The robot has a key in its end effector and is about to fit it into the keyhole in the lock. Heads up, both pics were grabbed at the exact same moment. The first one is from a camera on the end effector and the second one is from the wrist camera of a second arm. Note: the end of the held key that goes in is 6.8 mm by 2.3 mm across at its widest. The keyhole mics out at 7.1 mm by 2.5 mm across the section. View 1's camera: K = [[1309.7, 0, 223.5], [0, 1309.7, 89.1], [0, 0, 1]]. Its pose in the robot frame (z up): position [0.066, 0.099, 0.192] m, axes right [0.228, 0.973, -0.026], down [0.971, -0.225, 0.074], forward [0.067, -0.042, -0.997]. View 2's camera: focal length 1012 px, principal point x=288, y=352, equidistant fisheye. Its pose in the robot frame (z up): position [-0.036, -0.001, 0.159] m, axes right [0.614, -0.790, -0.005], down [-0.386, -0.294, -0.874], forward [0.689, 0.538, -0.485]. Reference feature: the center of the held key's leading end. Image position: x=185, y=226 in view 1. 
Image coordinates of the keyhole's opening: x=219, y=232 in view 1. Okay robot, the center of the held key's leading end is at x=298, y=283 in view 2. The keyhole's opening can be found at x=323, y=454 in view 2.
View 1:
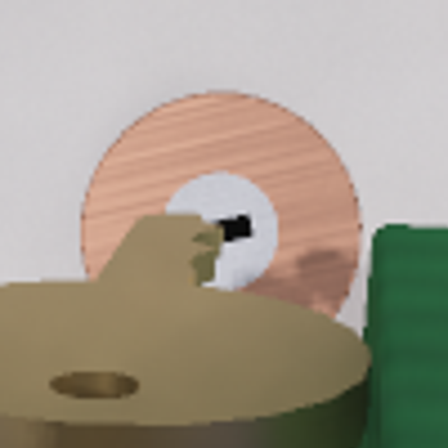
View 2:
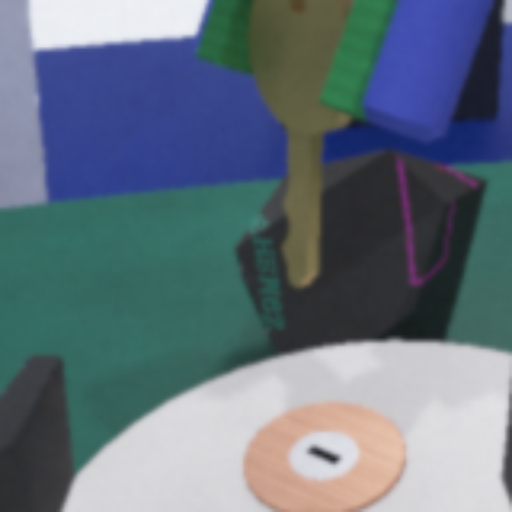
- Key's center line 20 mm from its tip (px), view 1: x=157, y=284
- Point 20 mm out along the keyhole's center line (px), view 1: x=203, y=229
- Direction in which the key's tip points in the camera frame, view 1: [0.06, -0.08, 0.99]
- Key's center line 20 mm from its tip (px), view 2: x=302, y=167
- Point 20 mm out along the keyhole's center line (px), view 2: x=312, y=372
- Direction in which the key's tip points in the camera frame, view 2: [-0.02, 0.86, 0.50]
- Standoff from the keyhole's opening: 38.6 mm
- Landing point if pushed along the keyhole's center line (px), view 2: x=323, y=454
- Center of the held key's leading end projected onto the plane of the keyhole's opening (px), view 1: x=220, y=232
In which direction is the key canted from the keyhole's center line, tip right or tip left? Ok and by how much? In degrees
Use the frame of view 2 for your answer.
8.9° left
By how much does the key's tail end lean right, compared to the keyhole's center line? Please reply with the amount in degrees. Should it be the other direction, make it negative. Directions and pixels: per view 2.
8.9
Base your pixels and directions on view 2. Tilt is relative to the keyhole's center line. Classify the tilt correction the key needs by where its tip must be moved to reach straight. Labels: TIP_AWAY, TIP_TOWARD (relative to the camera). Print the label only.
TIP_AWAY
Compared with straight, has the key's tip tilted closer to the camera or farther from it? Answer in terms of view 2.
Closer to the camera.
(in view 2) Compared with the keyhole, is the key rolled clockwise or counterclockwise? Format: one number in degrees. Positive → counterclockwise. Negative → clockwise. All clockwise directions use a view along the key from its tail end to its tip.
-16.1
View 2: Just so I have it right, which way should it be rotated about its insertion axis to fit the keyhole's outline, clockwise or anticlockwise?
Anticlockwise
